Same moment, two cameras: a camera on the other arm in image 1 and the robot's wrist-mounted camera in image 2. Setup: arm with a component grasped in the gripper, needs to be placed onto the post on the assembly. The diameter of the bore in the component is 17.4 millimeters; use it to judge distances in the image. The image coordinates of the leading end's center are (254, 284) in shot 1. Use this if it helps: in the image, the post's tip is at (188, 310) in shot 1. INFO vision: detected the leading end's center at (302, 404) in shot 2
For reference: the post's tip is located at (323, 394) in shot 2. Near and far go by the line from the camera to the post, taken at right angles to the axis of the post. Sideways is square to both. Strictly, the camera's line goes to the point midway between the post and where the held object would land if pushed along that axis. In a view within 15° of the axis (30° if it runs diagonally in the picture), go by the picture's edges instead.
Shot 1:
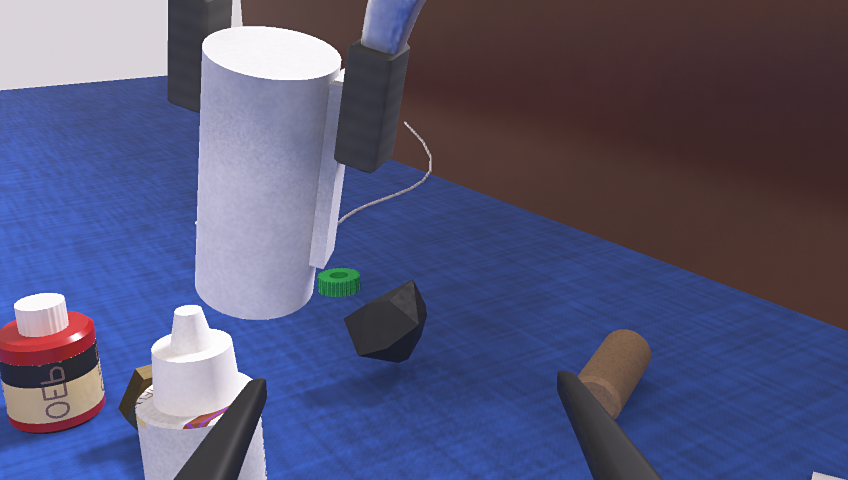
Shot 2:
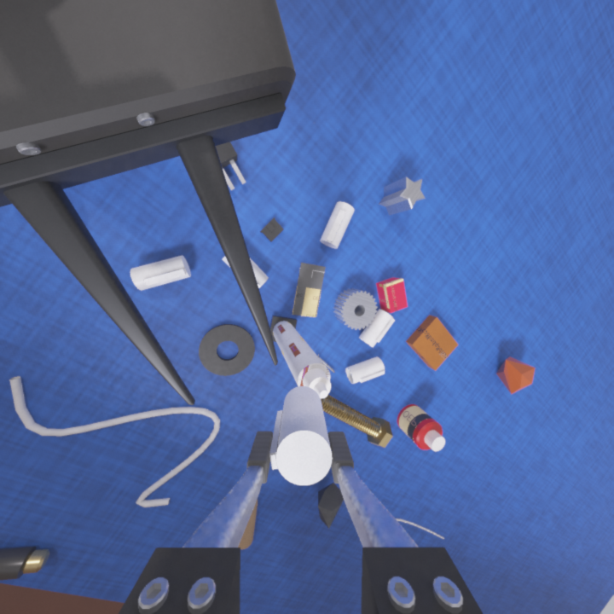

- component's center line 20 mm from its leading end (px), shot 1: (262, 184)
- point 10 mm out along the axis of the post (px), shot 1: (182, 258)
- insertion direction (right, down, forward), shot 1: [0.02, 0.95, 0.32]
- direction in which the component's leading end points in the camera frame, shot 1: [-0.17, 0.83, 0.53]
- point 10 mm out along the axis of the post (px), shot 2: (330, 404)
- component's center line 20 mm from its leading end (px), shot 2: (303, 424)
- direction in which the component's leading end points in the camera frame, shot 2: [-0.01, -0.03, 1.00]
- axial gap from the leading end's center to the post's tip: 7.0 mm
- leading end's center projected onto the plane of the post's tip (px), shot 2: (299, 397)
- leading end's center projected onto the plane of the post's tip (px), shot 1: (258, 321)

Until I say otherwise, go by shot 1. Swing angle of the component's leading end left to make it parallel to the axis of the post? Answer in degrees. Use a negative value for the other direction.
-6.7

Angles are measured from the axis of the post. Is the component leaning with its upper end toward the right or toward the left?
Its upper end is leaning toward the right.

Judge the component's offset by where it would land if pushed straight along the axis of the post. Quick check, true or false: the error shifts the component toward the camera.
True

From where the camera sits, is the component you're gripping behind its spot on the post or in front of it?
In front

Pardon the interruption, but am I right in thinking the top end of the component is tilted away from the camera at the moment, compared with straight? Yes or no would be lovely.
No

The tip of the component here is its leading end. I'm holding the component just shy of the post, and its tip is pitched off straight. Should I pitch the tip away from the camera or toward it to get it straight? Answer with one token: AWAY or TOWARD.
TOWARD

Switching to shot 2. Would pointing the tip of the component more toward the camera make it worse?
No

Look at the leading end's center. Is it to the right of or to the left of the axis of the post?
left

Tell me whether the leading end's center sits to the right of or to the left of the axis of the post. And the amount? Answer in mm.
13.0 mm left
